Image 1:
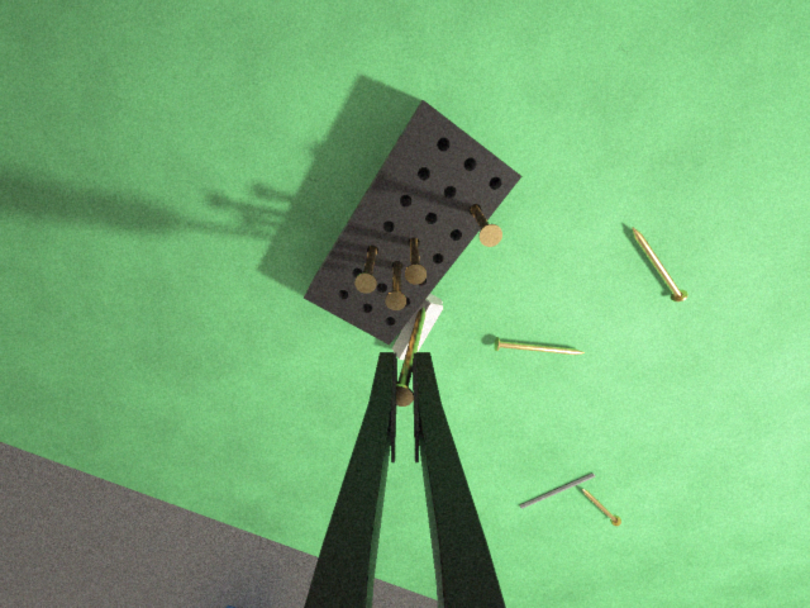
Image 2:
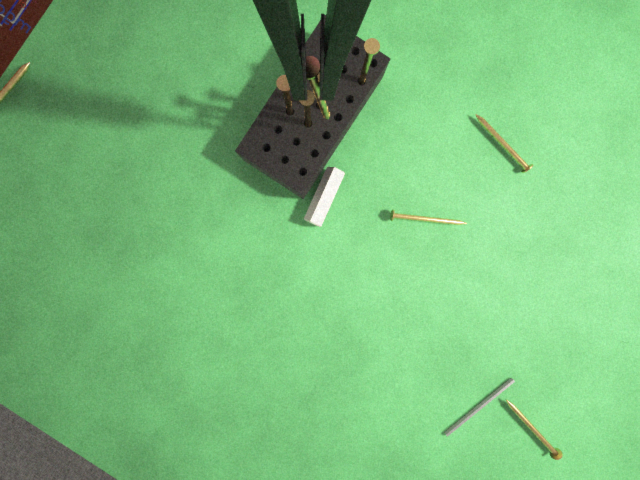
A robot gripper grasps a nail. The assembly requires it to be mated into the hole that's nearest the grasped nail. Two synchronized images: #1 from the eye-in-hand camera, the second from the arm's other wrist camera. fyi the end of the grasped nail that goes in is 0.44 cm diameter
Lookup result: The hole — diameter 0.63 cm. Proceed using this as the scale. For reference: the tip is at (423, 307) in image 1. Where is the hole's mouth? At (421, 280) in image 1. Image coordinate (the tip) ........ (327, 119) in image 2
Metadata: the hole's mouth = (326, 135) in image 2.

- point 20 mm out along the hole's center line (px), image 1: (422, 297)
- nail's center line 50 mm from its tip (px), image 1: (405, 373)
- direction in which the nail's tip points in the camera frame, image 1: [0.17, -0.49, 0.85]
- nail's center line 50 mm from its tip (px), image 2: (314, 81)
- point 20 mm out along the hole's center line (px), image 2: (327, 125)
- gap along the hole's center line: 30.7 mm
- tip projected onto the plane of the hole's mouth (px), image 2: (326, 135)
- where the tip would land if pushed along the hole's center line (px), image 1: (420, 280)

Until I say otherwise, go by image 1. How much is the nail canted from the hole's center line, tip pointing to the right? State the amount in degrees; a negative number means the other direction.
10

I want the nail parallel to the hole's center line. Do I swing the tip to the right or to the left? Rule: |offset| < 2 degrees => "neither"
left

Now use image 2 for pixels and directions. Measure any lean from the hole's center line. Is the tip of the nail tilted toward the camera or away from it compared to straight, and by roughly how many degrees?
Away from the camera, 3°
